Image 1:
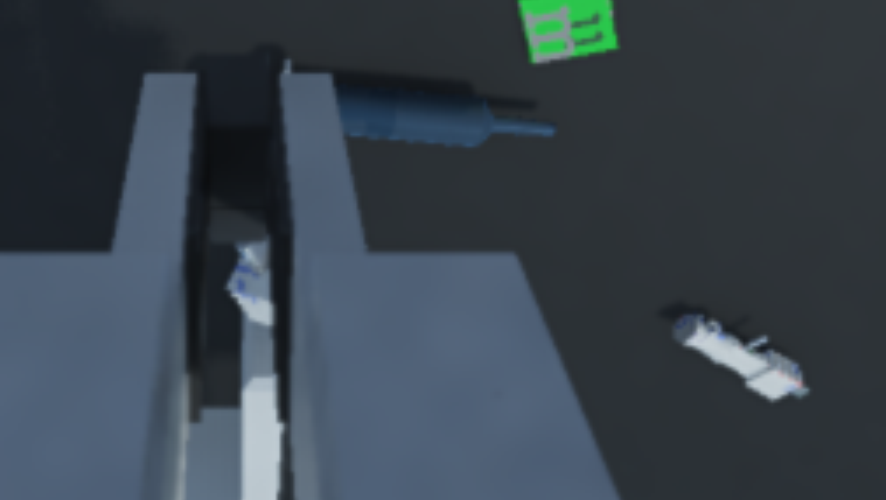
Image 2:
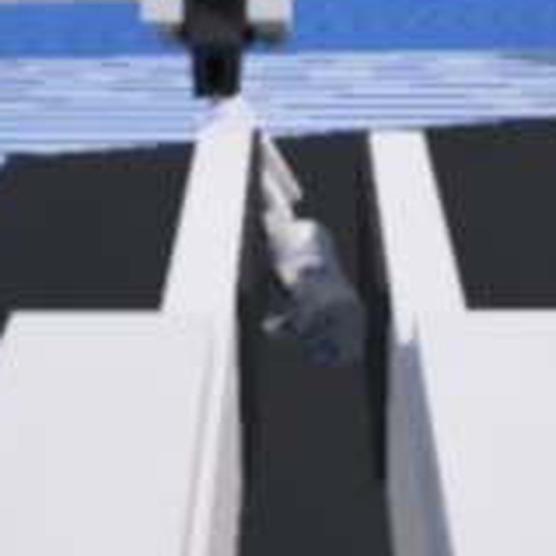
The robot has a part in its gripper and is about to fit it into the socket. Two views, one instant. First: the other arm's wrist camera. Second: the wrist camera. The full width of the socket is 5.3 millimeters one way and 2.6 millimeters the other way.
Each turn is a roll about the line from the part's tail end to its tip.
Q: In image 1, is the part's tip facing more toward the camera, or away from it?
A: Toward
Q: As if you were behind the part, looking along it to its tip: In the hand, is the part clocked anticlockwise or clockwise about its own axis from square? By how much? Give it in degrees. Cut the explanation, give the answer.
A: 25° anticlockwise
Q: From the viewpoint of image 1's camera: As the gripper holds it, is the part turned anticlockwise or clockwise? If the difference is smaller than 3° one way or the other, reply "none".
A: Clockwise
